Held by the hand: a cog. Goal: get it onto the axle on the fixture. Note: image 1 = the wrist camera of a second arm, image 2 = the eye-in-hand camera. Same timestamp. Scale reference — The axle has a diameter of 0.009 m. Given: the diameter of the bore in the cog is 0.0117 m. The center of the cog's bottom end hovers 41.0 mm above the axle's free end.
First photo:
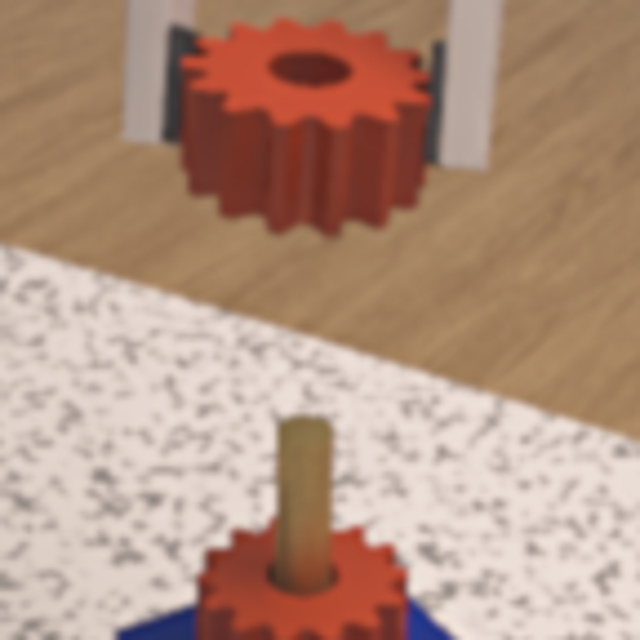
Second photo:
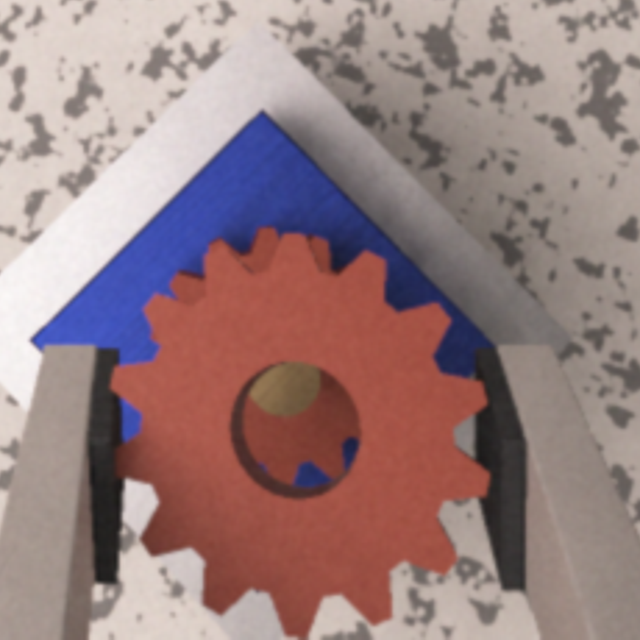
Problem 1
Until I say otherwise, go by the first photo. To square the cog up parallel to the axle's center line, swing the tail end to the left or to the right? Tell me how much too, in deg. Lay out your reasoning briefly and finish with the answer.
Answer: Leading end at [303, 174]
10 mm back along its center line: [307, 110]
If it were straight, that would be at [302, 106]
The difference has a component of 4.9 px to the right
At about 7.35 px/mm, that's 4.9 / 7.35 = 0.7 mm
Its tail end leans asin(0.7 / 10) = 4° that way, so its leading end points to the left
Final answer: 4° left

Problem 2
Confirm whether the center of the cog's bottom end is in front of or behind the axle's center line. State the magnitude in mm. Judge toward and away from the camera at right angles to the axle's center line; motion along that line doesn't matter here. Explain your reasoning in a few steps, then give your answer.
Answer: Leading end at [303, 174], axle at [305, 429]
Gap along the axis ≈ 41.0 mm
Pushed straight on, it lands at [303, 428]
Its miss has a component of 1.3 px away from the viewer
Scale that way ≈ 3.5 px/mm
Offset = 1.3 / 3.5 = 0.4 mm
Final answer: 0.4 mm behind

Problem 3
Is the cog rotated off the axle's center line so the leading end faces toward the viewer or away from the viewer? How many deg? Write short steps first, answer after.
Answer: Leading end at [303, 174]
10 mm back along its center line: [307, 110]
If it were straight, that would be at [302, 106]
The difference has a component of 2.7 px toward the viewer
At about 2.62 px/mm, that's 2.7 / 2.62 = 1.0 mm
Its tail end leans asin(1.0 / 10) = 6° that way, so its leading end points away from the viewer
Final answer: 6° away
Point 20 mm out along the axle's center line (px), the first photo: [305, 310]
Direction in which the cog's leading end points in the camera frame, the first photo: [0.05, 0.79, 0.61]
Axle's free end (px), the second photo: [282, 377]
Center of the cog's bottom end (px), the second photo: [302, 423]
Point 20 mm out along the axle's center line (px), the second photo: [290, 396]
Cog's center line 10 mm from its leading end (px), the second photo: [298, 427]
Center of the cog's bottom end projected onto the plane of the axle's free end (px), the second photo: [285, 380]

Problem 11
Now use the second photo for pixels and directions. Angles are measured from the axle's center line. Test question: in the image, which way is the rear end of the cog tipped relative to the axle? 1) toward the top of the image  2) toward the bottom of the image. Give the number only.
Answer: 1

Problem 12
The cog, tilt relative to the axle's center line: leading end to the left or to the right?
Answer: Right

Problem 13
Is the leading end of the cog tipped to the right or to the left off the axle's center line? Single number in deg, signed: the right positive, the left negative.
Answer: +5
